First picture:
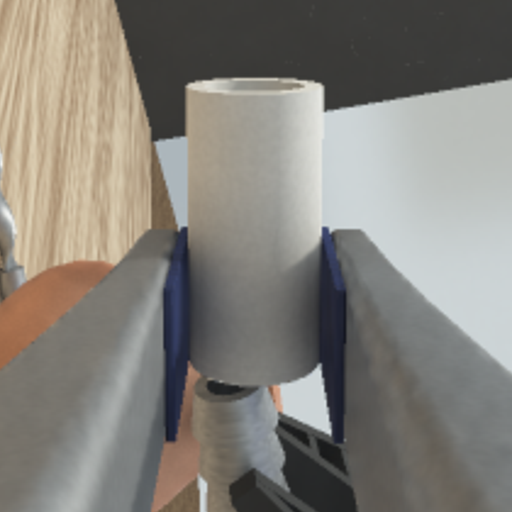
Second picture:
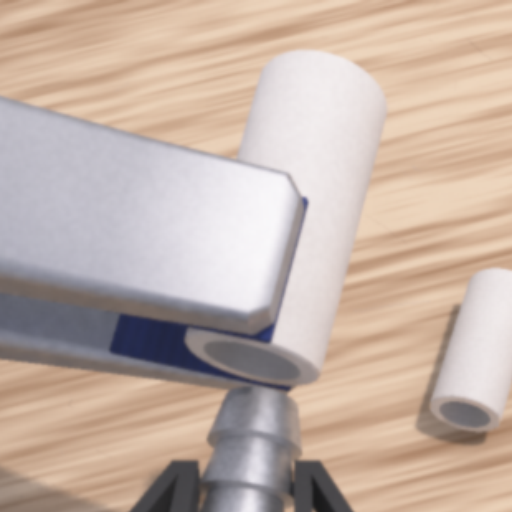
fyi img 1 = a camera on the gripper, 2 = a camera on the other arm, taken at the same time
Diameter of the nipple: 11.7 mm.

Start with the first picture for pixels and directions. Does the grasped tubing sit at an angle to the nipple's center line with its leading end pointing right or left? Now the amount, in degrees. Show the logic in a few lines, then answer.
Leading end at [254, 360]
30 mm back along its center line: [254, 130]
If it were straight, that would be at [219, 139]
The difference has a component of 37.2 px right
At about 8.22 px/mm, that's 37.2 / 8.22 = 4.5 mm
Its rear end leans asin(4.5 / 30) = 9° that way, so its leading end points left
Answer: 9° left

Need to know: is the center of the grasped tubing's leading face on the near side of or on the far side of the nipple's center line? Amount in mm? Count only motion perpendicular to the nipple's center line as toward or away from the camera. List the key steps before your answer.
The first picture: leading end at [254, 360], nipple at [228, 383]
The second picture: leading end at [252, 361], nipple at [261, 402]
Let g be the gap along the axis, d the offset away from the first picture's camera, and s the offset to the right in the first picture
s ≈ 3.8 mm
In the first picture it looks 2.2 mm out along the axis: 0.86 g + 0.51 d - 0.01 s = 2.2
In the second picture it looks -2.0 mm across the axis (right is positive): 0.99 d - 0.1 s = -2.0
Solving: g = 3.6 mm, d = -1.6 mm
Answer: 1.6 mm to the near side

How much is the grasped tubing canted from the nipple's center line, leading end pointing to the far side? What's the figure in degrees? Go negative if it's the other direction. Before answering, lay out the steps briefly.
If it were straight, the grasped tubing would be seen about 61° from end-on
It's seen about 67° from end-on
Its rear end leans 67 - 61 = 6° to the far side, so its leading end points to the near side
Answer: -6

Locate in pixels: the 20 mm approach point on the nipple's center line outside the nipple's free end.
[204, 243]

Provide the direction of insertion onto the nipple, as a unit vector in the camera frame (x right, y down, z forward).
[0.15, 0.95, 0.28]

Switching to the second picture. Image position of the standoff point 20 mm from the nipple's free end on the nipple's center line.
[284, 263]

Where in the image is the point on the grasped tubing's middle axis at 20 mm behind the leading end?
[292, 210]

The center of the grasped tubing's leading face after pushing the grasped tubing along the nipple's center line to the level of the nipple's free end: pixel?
[247, 388]

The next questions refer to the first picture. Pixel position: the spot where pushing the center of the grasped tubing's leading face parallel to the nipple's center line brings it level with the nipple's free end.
[258, 384]

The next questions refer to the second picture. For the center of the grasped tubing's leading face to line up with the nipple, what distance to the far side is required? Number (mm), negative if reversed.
3.6

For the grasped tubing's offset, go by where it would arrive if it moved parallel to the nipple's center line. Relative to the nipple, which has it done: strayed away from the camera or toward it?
toward
